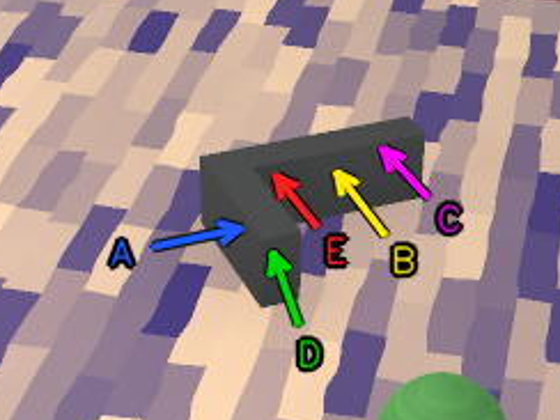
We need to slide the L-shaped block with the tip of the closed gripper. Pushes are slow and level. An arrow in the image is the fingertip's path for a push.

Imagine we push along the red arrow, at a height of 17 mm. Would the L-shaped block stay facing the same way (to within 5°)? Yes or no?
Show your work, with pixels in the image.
The push goes from (316, 225) to (276, 176).
In the image, it goes mostly up.
The center of mass is at (294, 197).
The push's line passes through the center of mass.
Pushing up, through the center of mass, slides it with almost no turn.
Answer: Yes
